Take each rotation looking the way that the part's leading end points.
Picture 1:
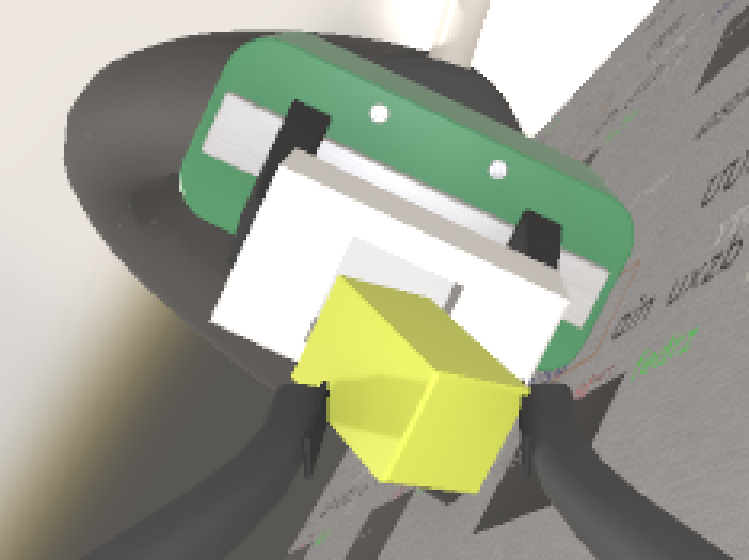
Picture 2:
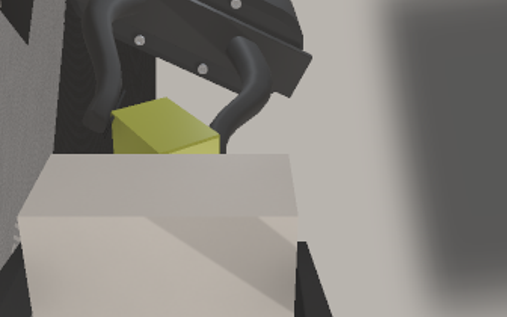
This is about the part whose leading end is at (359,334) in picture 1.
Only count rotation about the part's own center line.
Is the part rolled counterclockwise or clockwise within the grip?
clockwise
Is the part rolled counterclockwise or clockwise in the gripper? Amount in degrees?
clockwise, 30.9°
